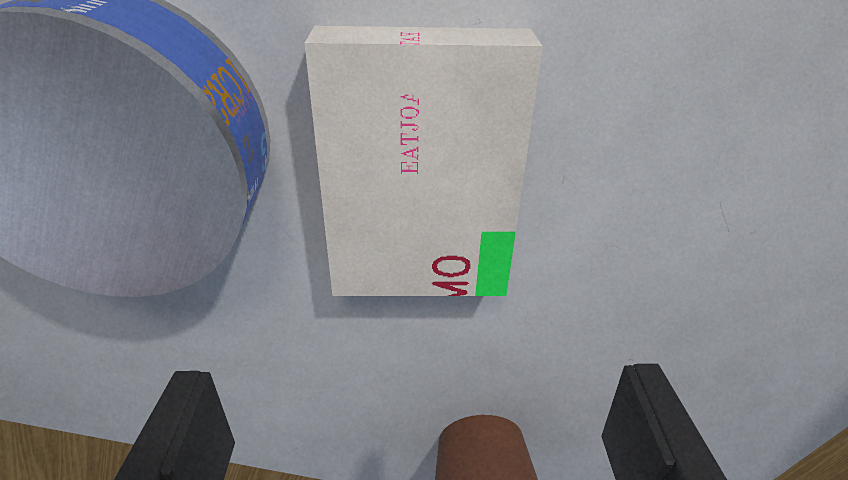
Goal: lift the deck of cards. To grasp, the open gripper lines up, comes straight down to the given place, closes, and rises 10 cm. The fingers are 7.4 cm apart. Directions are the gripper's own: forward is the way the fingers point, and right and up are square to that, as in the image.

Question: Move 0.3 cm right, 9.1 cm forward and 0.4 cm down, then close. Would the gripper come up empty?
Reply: No.
